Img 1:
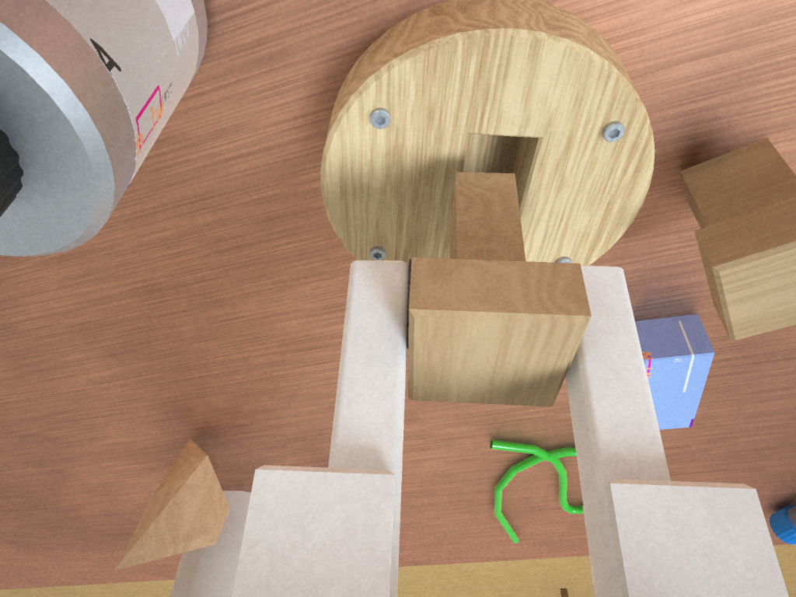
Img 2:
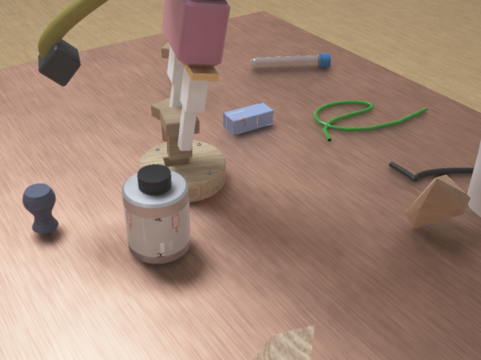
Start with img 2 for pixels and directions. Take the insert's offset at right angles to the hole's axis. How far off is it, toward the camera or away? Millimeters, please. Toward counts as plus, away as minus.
+4 mm
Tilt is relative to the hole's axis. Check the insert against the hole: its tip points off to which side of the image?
Left
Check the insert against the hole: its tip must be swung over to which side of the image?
Right
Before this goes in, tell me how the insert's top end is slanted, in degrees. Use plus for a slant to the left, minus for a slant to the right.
-2°
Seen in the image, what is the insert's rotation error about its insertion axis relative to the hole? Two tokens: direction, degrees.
anticlockwise 3
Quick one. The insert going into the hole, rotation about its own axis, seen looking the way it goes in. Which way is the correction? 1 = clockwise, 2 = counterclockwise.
1
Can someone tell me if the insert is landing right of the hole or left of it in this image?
It's landing right of it.
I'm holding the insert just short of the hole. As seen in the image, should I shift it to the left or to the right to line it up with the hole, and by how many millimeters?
To the left, 3 mm
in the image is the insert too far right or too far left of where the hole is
too far right
